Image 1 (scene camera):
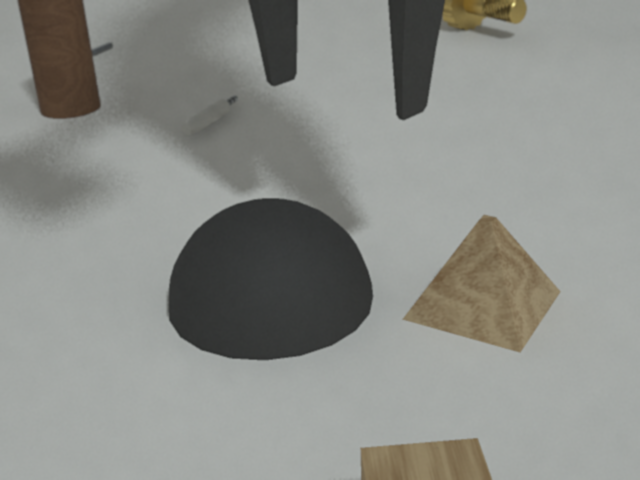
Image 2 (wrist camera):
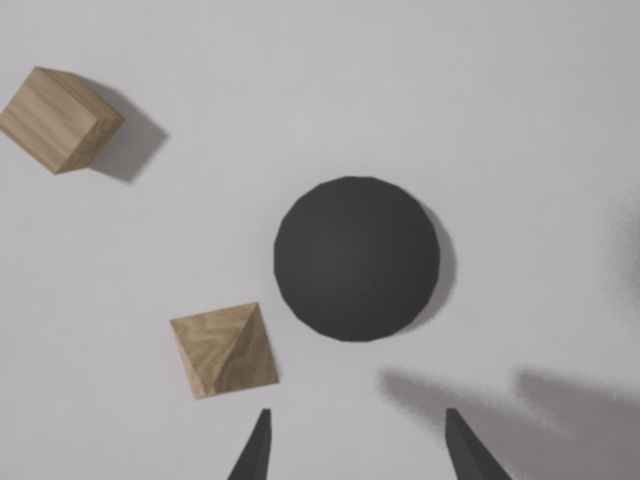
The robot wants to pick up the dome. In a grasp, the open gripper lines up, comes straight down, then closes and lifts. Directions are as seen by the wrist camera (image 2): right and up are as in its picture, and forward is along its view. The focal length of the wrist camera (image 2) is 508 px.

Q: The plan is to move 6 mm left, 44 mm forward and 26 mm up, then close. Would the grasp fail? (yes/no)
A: yes

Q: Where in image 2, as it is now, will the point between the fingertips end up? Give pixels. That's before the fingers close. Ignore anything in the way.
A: (334, 317)

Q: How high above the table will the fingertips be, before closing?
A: 11 mm

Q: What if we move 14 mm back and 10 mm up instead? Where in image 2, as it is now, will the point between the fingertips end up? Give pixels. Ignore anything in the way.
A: (362, 405)

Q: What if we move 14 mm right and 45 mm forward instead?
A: (385, 381)
